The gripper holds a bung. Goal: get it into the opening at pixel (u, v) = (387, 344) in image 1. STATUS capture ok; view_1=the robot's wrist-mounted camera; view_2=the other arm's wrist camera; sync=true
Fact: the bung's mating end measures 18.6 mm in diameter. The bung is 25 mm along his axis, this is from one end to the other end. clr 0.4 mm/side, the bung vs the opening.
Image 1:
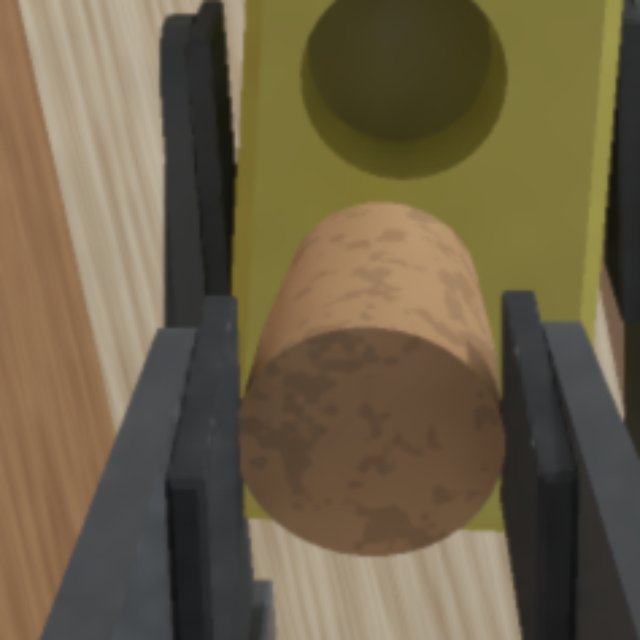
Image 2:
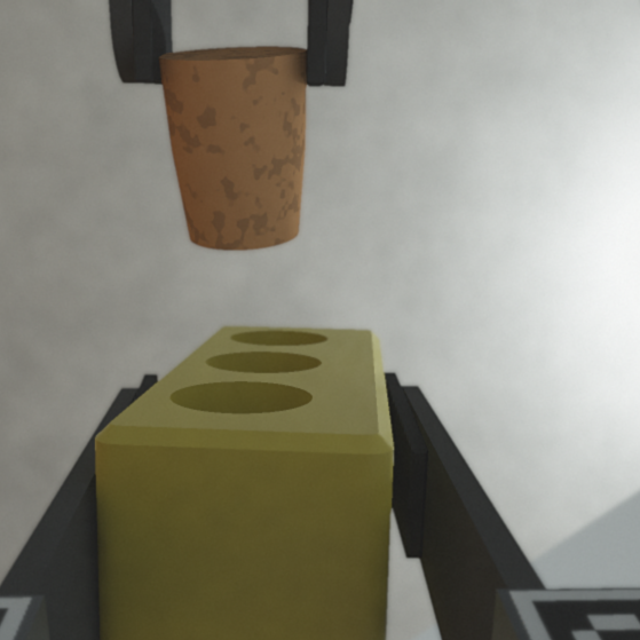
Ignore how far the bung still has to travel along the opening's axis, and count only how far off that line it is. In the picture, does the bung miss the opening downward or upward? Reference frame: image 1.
It misses upward in the picture.
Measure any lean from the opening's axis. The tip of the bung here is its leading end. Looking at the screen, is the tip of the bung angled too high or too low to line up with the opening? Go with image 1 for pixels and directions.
Too high
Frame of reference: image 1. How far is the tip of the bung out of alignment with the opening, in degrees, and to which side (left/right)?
3 degrees, right
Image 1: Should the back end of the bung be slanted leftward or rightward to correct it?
It should be slanted rightward.
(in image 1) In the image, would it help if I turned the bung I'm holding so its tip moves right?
No
